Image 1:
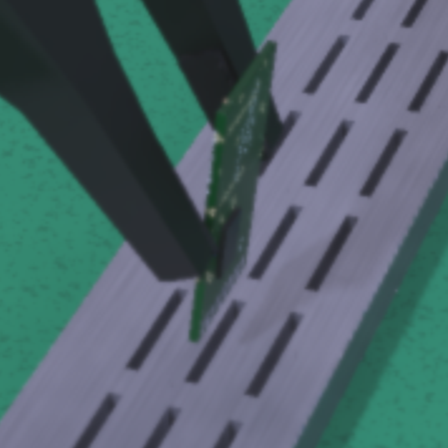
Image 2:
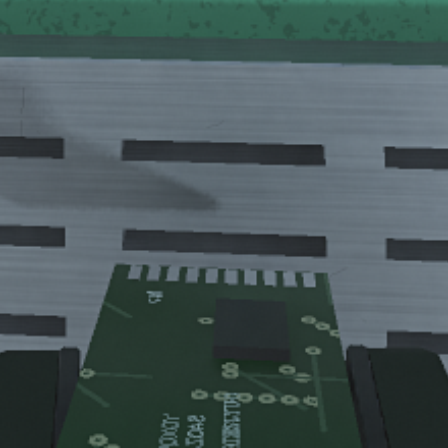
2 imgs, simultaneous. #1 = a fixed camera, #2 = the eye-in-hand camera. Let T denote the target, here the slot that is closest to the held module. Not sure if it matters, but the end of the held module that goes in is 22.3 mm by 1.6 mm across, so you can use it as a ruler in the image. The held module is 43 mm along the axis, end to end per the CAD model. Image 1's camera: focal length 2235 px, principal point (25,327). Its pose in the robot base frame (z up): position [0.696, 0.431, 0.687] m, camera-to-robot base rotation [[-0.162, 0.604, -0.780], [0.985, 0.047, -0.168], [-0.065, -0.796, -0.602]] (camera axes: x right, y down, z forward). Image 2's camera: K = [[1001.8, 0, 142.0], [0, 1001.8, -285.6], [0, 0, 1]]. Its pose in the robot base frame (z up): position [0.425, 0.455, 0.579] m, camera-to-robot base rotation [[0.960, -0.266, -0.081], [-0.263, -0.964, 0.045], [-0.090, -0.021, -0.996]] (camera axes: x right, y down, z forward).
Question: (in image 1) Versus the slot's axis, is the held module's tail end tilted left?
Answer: No
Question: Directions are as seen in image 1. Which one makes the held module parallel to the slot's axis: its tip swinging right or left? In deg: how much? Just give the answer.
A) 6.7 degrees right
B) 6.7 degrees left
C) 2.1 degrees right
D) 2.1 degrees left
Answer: A
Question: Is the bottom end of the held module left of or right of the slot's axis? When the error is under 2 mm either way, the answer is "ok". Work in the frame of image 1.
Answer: ok
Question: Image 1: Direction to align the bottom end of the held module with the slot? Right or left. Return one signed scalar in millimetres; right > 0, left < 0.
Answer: 0
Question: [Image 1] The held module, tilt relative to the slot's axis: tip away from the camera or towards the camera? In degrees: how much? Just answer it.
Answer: 1.9 degrees away
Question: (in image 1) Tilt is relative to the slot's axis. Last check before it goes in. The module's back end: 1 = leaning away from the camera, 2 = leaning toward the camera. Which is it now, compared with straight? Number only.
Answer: 2
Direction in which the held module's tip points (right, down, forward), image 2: [0.10, 0.14, 0.98]
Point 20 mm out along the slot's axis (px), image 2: (221,351)
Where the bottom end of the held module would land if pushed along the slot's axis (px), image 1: (218,340)
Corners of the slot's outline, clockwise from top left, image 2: (121,229), (326,236), (326,257), (121,249)
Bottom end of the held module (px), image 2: (220,275)
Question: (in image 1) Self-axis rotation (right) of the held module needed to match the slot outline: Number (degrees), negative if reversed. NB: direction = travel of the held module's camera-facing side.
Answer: 0.0
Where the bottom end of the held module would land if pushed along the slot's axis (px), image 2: (221,240)
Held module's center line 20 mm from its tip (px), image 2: (214,370)
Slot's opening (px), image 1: (215,340)
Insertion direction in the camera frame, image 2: [0.09, 0.02, 1.00]
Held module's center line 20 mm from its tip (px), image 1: (230,203)
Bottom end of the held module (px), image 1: (217,303)
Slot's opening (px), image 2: (223,243)
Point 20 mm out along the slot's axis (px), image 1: (213,240)
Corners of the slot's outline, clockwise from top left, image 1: (233,299), (246,302), (197,384), (183,381)
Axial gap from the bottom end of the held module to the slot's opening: 7 mm
